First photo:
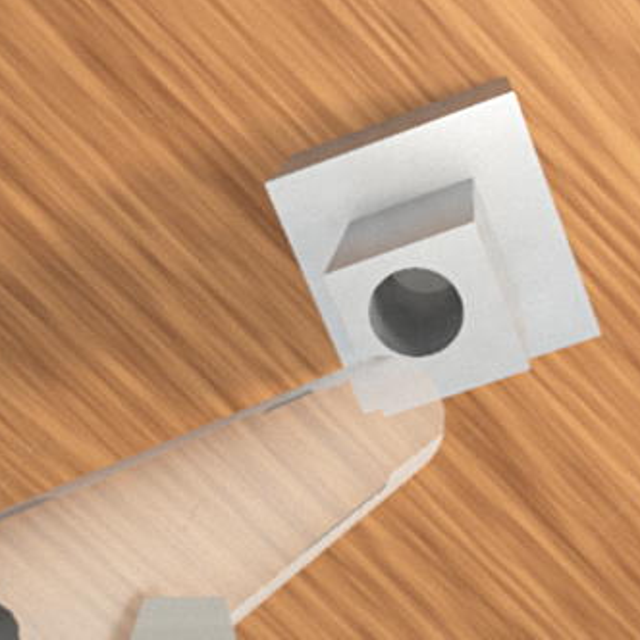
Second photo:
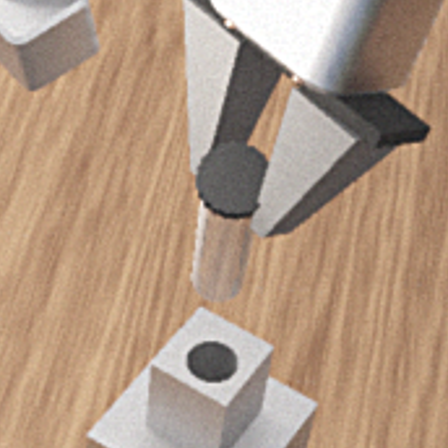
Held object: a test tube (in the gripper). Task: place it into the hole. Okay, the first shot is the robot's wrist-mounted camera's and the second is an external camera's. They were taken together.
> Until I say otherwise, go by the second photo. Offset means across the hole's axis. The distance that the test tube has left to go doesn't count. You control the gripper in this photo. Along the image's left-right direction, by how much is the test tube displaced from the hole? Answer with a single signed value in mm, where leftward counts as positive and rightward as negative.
+2.4 mm

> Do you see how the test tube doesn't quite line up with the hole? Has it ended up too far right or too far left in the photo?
It's ended up too far left.

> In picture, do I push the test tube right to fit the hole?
Yes

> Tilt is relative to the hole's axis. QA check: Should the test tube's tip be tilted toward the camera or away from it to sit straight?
The tip should be tilted 21.8° toward the camera.

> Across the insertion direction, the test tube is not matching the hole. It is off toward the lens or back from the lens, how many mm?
Toward the lens, 3.9 mm.

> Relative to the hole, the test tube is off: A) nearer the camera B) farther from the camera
A

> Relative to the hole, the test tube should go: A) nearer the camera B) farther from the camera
B
